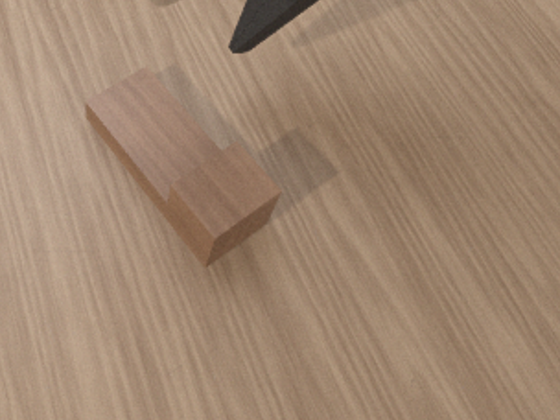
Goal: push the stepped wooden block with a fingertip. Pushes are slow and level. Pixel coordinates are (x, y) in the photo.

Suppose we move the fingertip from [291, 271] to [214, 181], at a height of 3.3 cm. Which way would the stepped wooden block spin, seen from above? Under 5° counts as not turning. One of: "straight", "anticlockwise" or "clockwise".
straight
